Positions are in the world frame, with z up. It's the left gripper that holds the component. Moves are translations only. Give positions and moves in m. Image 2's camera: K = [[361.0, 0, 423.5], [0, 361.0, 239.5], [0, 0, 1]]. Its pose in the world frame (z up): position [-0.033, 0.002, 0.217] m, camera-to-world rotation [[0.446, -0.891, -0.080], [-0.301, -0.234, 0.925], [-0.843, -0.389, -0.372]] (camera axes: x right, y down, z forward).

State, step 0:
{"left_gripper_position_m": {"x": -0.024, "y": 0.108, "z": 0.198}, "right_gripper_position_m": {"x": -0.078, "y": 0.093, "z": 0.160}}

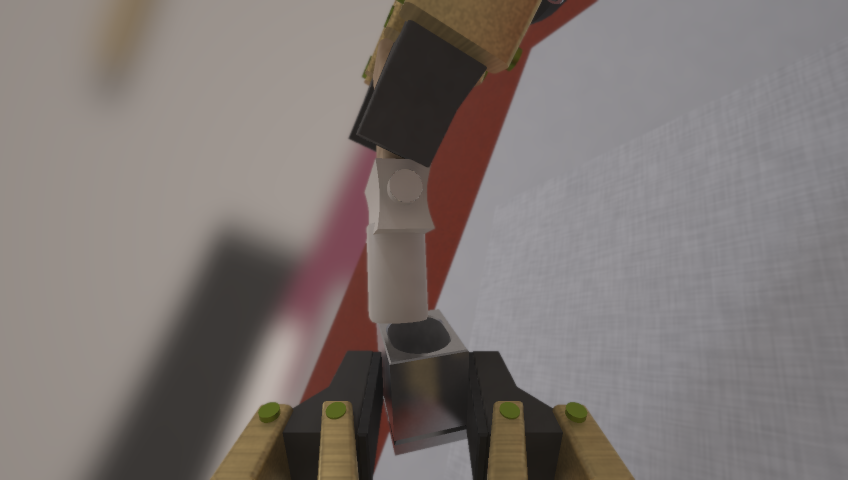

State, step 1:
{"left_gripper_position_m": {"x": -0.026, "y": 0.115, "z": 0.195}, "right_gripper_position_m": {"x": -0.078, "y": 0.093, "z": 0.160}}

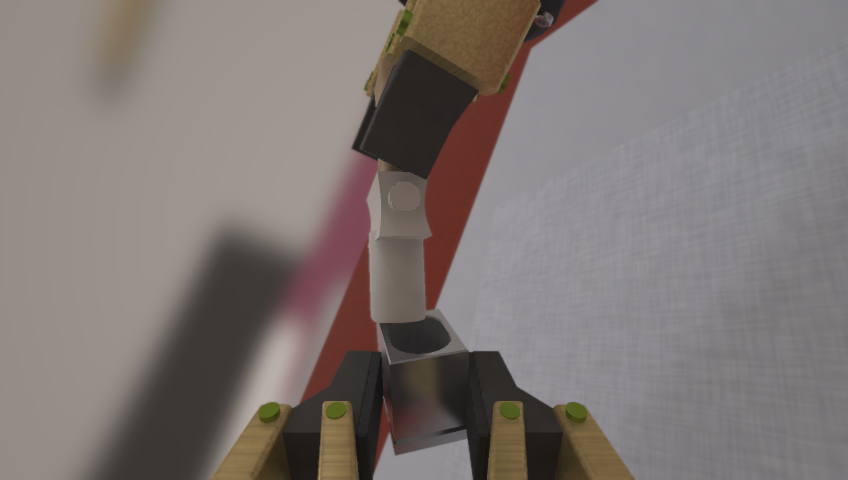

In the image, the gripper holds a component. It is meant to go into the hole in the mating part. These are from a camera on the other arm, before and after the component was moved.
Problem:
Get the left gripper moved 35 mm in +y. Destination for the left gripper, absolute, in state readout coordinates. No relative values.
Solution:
{"x": -0.026, "y": 0.150, "z": 0.195}
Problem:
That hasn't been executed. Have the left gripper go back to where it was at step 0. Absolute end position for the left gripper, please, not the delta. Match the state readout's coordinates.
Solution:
{"x": -0.024, "y": 0.108, "z": 0.198}
